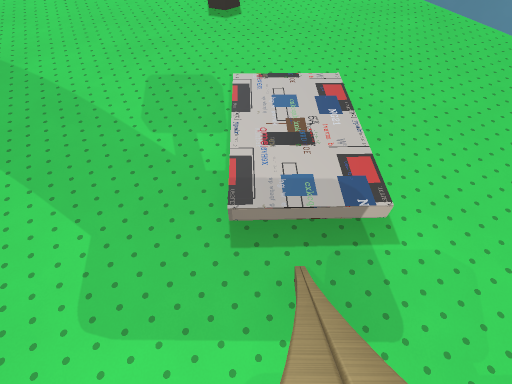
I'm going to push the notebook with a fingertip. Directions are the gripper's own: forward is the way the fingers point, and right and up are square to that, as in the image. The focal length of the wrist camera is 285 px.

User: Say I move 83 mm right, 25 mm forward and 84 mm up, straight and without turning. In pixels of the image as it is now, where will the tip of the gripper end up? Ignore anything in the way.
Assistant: [465, 92]

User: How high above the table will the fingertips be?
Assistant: 53 mm

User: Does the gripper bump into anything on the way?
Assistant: No.
